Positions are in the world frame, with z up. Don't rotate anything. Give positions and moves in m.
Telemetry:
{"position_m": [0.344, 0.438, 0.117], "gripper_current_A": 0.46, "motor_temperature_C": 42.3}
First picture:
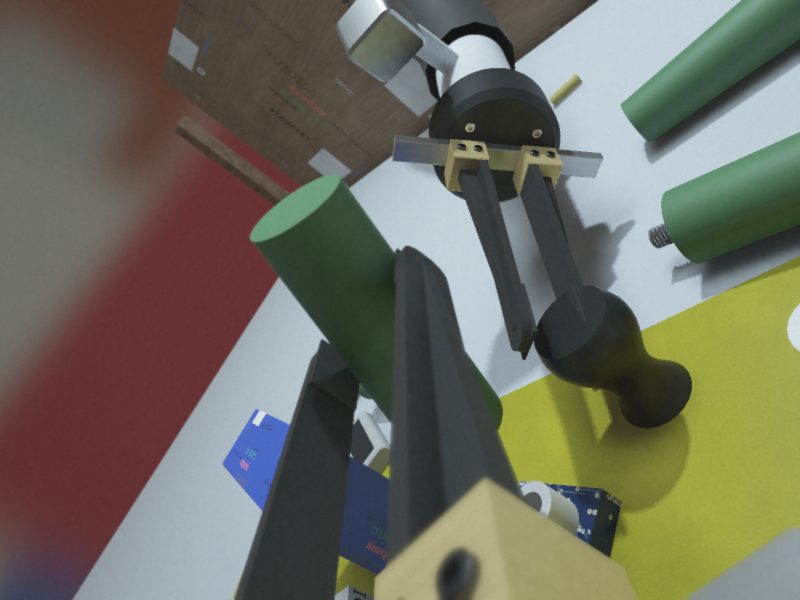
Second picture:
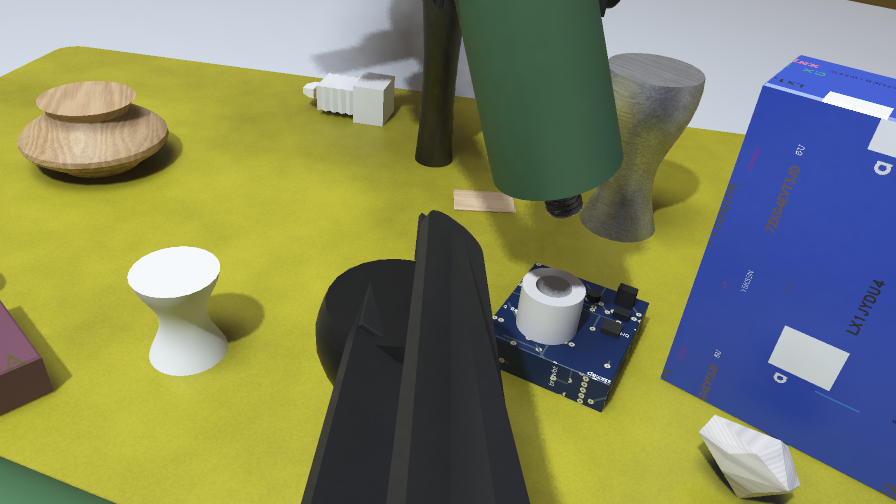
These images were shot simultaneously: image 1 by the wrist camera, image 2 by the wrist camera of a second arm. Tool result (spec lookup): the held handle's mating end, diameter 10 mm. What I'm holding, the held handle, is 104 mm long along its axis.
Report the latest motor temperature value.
42.3 C

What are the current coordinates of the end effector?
[0.344, 0.438, 0.117]
